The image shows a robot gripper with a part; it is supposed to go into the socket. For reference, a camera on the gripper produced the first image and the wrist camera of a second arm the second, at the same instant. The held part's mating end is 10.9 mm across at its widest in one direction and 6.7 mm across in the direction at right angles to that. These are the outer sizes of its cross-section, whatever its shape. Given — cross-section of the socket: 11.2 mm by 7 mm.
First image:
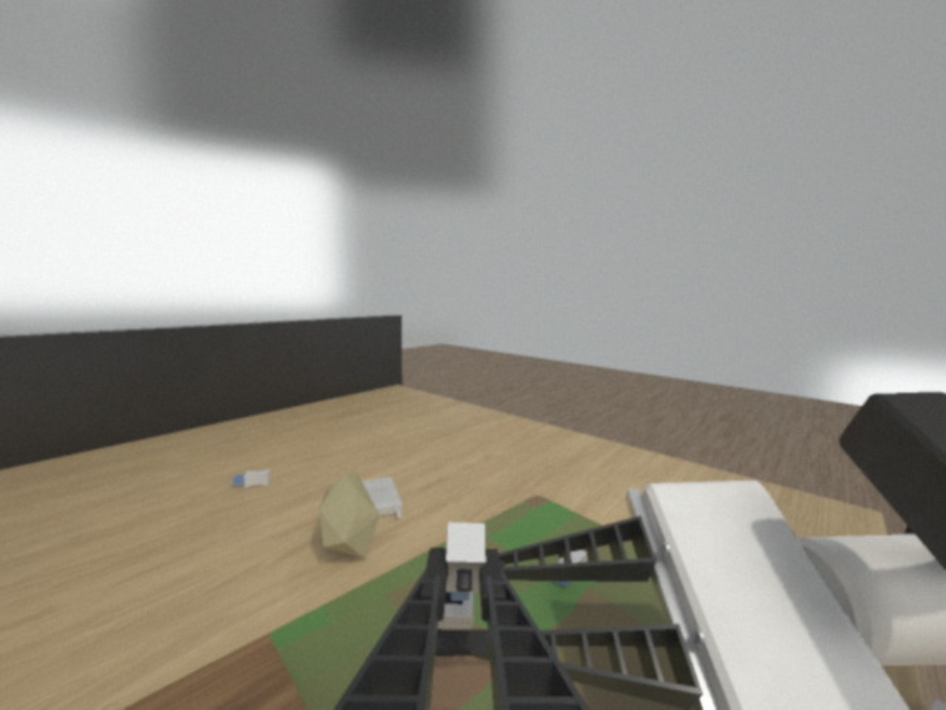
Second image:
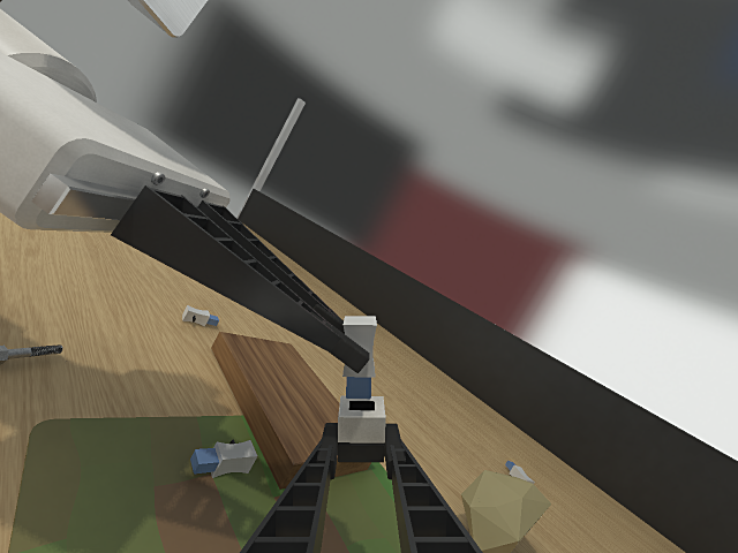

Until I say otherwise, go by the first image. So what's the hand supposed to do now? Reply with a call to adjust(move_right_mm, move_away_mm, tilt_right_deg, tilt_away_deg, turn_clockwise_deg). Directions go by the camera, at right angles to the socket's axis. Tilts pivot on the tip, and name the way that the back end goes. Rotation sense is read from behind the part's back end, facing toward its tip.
adjust(-2.2, 1.3, 2, 0, 0)
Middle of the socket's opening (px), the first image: (454, 589)
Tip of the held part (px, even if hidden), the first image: (460, 586)
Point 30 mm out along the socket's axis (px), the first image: (461, 552)
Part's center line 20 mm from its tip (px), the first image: (463, 562)
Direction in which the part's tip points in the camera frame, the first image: [-0.08, 0.79, 0.60]
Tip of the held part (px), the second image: (358, 395)
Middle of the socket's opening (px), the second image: (361, 405)
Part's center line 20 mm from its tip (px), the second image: (359, 352)
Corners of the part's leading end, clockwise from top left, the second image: (347, 391), (369, 391), (370, 398), (346, 398)
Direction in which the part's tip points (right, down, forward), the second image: [-0.02, 0.99, 0.15]
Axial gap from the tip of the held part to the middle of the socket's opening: 6.4 mm
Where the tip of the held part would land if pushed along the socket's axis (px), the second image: (358, 408)
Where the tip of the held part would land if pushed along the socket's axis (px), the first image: (458, 593)
